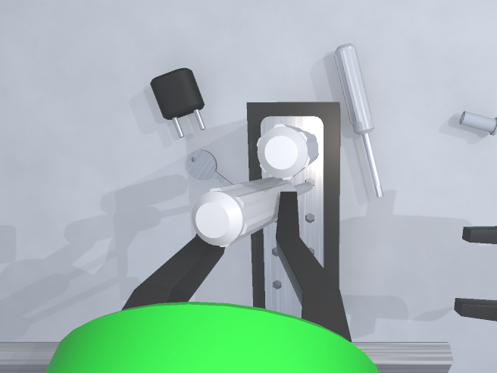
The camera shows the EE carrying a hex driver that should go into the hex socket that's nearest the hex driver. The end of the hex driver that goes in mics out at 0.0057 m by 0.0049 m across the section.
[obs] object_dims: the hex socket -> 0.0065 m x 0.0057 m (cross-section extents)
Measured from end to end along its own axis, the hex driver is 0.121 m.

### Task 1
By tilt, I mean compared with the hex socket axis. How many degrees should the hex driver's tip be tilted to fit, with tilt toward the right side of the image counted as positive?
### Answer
-9.0°

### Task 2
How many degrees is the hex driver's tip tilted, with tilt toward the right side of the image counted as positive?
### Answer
9.0°

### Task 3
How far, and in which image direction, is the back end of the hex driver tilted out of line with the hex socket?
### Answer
9.0° to the left

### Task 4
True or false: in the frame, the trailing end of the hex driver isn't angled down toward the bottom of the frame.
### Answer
True

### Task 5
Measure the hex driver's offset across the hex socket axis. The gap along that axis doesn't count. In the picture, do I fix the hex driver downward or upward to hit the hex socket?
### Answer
Fix it upward in the picture.

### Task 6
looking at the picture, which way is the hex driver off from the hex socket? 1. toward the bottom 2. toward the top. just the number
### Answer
1
